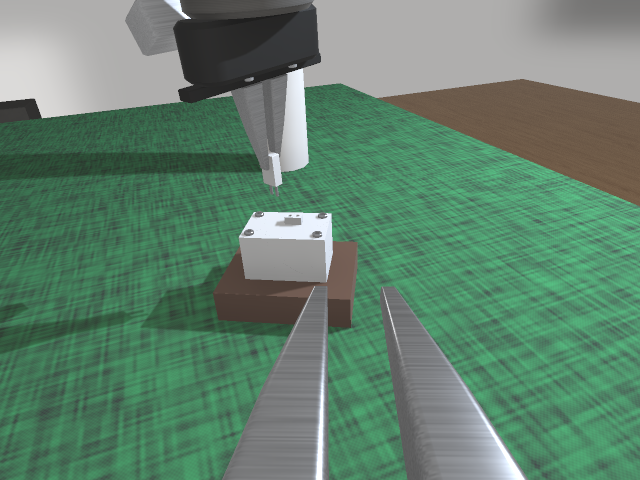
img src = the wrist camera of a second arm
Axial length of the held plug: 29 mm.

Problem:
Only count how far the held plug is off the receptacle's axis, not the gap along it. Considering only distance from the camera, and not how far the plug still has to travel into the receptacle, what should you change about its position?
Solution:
Move it closer to the camera
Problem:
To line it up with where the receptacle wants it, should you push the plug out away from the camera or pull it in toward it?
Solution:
Pull in
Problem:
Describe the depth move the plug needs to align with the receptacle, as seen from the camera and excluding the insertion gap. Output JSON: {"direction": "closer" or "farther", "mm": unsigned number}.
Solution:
{"direction": "closer", "mm": 3.9}
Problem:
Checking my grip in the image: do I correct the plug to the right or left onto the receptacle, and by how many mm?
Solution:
Right, 11.2 mm
